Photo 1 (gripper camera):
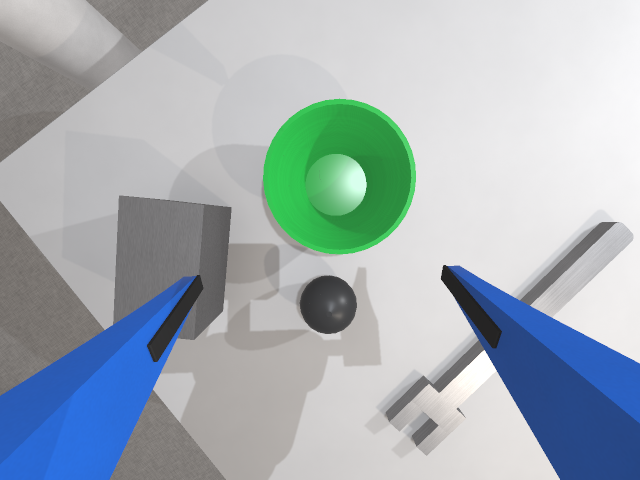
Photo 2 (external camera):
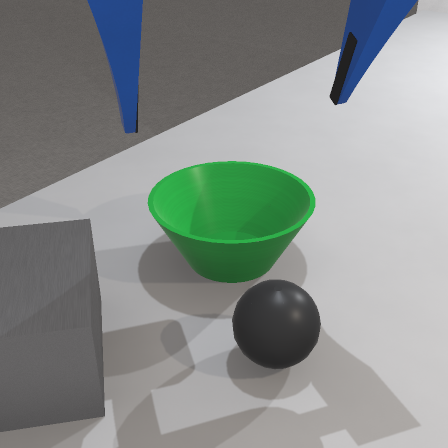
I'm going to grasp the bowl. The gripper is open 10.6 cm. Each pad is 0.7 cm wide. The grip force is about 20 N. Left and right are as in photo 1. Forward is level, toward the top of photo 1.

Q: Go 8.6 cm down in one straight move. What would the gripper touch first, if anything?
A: Nothing
